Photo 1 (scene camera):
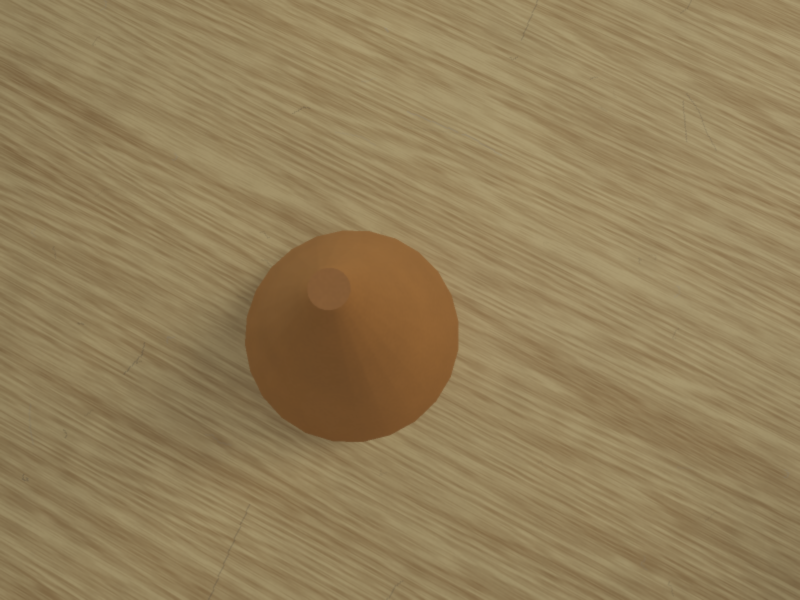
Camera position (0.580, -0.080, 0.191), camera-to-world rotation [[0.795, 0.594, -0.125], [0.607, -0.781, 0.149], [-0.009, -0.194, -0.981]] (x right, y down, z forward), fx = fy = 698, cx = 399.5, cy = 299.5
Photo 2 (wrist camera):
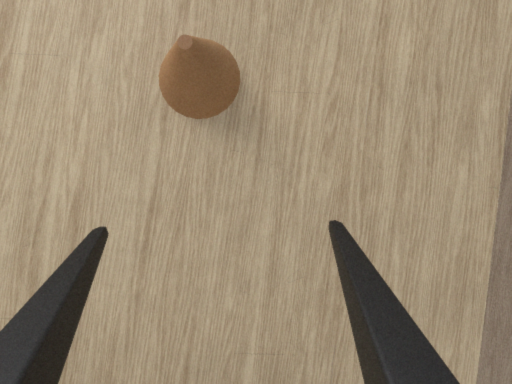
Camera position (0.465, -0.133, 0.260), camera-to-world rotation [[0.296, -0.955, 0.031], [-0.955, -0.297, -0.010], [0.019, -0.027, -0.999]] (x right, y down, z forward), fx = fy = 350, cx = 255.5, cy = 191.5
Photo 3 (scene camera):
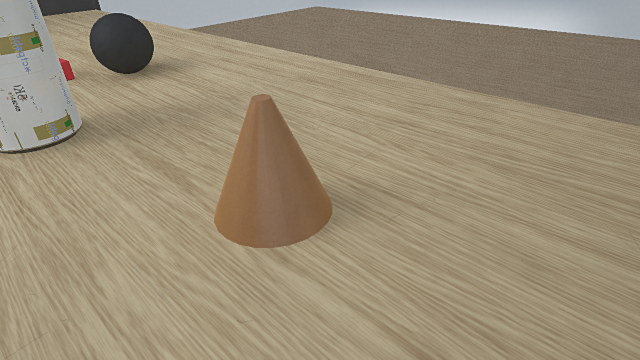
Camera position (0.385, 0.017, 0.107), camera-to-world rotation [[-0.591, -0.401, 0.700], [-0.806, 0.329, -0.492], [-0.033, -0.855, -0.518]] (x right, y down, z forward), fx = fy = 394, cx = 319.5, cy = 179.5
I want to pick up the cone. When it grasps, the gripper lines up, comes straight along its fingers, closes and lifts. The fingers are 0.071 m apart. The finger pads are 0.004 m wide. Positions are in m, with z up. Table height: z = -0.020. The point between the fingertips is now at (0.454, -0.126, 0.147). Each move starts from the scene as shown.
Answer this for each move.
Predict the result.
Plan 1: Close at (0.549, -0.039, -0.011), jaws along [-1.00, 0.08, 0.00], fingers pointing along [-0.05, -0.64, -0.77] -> It slips out as the fingers close.
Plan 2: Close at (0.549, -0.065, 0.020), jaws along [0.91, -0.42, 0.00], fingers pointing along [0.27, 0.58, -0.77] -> It's held firmly, and lifts cleanly.
